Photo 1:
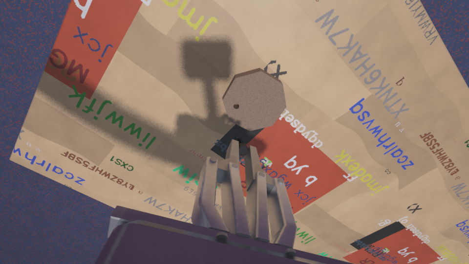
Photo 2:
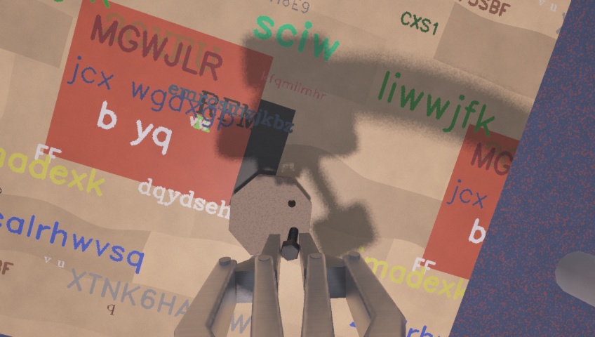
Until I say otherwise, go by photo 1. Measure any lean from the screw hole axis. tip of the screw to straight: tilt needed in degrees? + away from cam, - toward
-4.7°

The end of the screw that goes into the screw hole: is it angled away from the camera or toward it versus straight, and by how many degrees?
Away from the camera, 4.7°

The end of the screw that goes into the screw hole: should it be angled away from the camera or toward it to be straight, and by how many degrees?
Toward the camera, 4.7°

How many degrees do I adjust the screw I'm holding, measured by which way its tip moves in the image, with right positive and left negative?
10.1°

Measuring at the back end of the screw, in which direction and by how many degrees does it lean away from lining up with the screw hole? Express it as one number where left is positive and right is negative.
-10.1°

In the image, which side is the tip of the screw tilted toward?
Left
